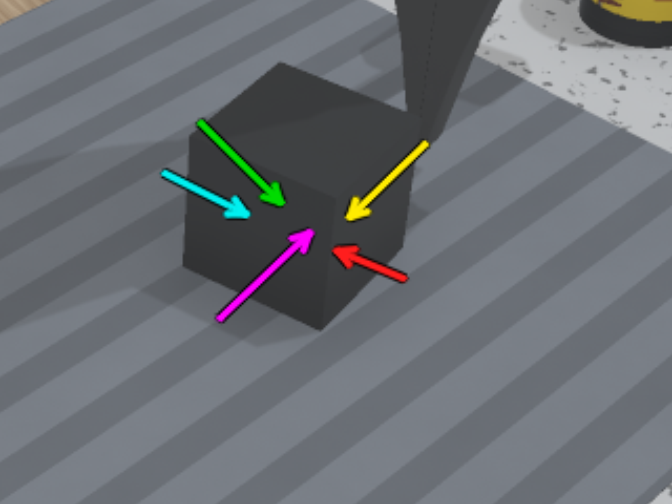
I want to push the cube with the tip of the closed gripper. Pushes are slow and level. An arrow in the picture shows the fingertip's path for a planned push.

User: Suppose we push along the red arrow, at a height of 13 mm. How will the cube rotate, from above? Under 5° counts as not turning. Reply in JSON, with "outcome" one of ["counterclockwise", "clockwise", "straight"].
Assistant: {"outcome": "straight"}
